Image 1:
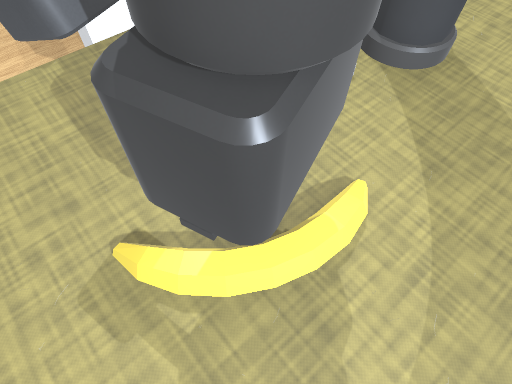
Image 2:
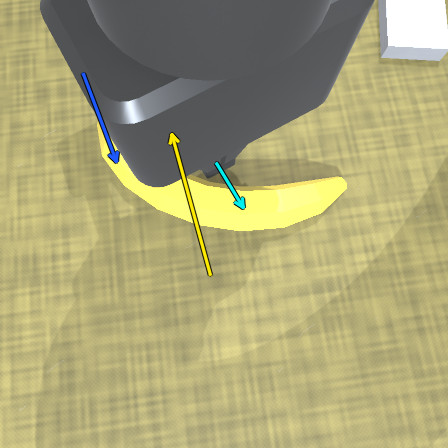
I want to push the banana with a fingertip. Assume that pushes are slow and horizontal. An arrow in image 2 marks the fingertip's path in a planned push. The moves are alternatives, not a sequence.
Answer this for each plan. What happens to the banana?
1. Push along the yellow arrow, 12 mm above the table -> It slides, and turns clockwise by about 35° (seen from above).
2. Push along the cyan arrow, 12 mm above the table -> It slides, and turns clockwise by about 10° (seen from above).
